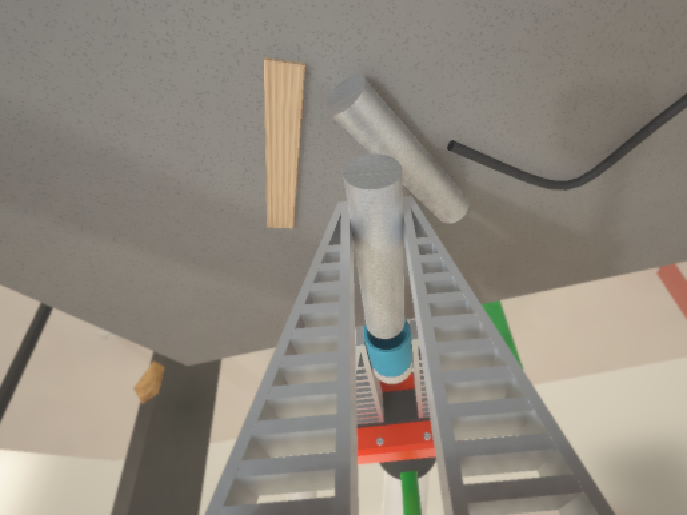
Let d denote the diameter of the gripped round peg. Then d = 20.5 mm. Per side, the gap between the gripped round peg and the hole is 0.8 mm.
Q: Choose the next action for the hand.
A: Swing the gripped round peg's tail end 3° left, pivoting on its leading end. Then guide it straight in.
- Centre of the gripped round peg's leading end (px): [385, 320]
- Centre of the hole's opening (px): [386, 330]
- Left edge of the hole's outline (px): [366, 334]
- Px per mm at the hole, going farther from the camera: 1.7
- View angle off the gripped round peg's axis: 31°
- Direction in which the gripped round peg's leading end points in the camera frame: [0.05, 0.72, 0.69]
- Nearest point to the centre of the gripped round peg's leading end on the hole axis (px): [385, 321]
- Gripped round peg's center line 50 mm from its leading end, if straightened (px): [374, 260]
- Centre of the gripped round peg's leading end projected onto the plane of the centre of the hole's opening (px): [386, 329]
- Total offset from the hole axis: 0.4 mm
